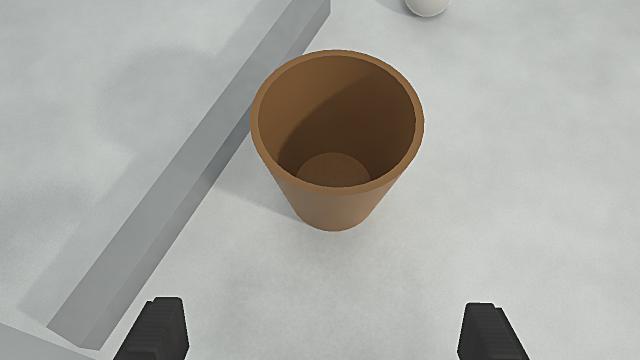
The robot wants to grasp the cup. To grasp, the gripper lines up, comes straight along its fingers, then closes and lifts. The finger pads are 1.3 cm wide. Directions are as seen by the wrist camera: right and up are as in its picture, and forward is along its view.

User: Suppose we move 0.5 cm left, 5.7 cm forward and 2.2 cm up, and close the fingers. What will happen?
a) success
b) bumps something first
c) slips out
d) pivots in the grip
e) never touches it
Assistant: e

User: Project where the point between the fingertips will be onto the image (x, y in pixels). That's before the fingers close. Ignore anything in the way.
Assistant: [307, 215]

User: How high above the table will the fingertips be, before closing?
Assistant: 7.1 cm
